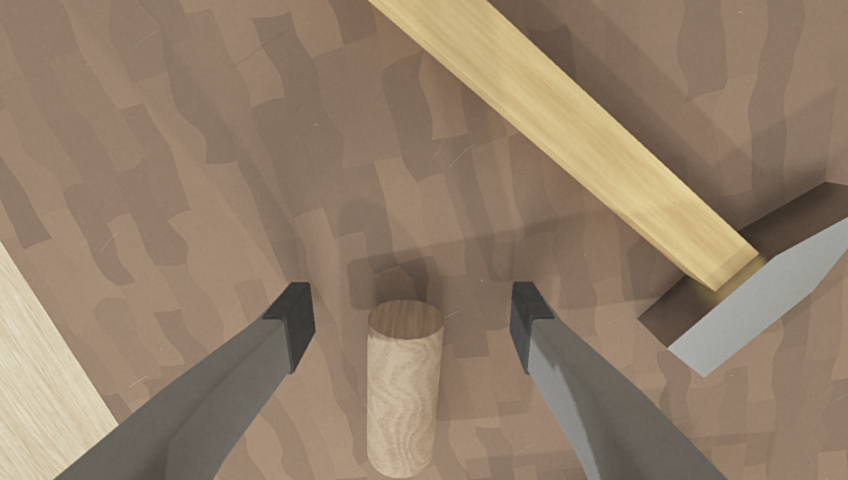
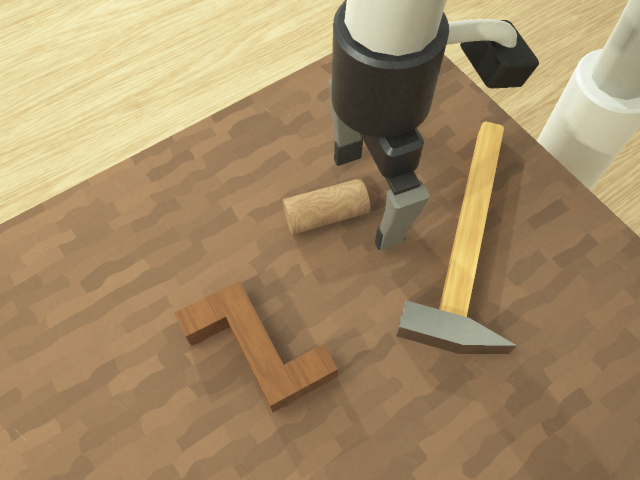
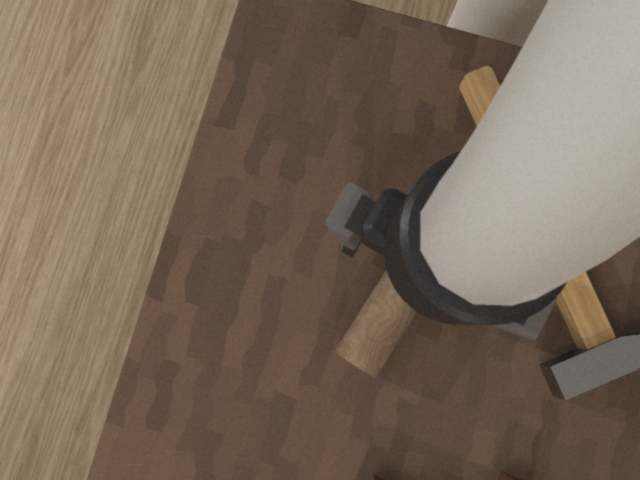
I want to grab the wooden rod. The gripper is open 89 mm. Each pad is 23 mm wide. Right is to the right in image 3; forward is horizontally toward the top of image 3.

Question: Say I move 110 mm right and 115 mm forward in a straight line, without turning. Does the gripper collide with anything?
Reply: Yes.
